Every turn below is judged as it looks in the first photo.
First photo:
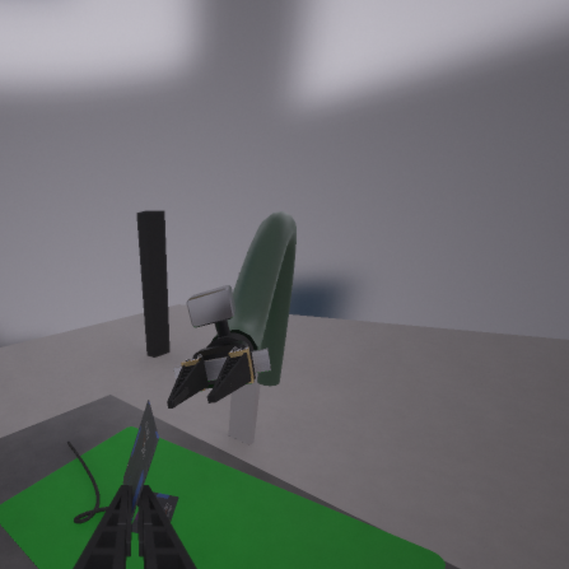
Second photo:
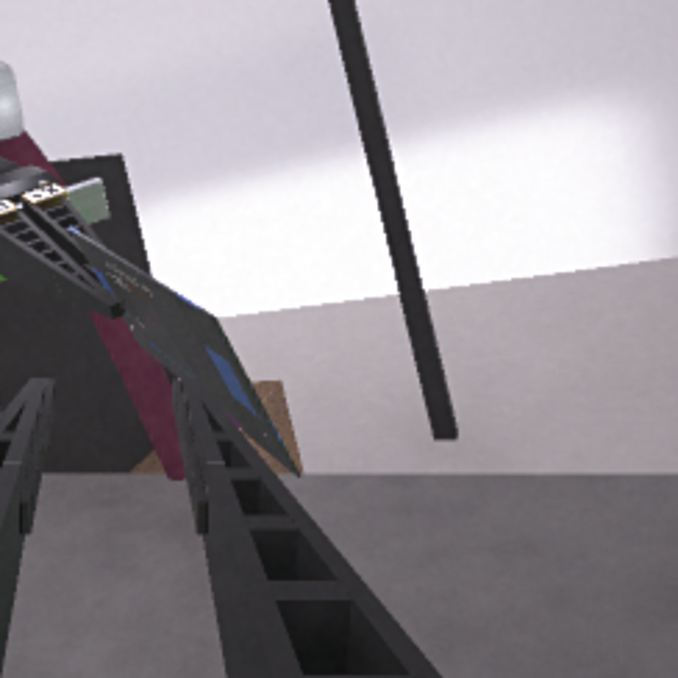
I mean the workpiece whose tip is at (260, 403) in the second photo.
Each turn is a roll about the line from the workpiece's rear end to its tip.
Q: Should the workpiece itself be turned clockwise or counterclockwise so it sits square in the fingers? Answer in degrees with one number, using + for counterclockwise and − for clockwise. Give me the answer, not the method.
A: 17

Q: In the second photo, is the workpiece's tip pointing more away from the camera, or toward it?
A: toward
